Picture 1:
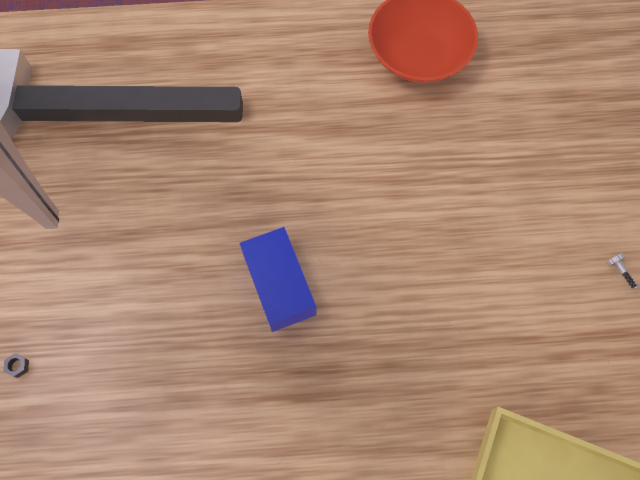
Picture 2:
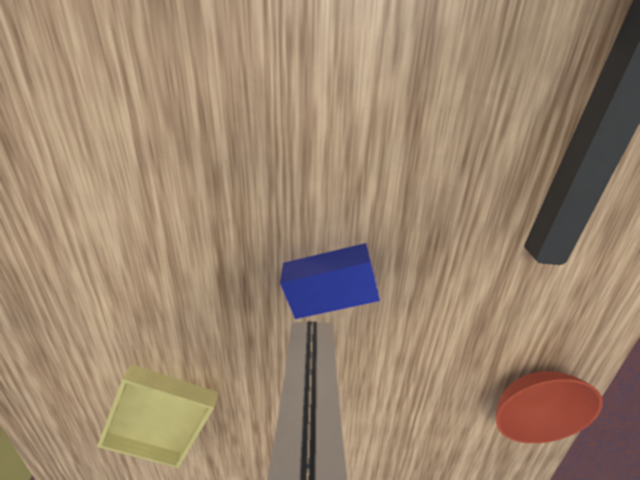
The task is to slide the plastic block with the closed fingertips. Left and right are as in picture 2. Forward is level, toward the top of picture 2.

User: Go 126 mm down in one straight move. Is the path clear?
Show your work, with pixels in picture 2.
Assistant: Path of the gripper's tip: (312, 329) to (316, 168)
Height above the table: 190 mm to 64 mm
Nothing is in the way.
Answer: Yes
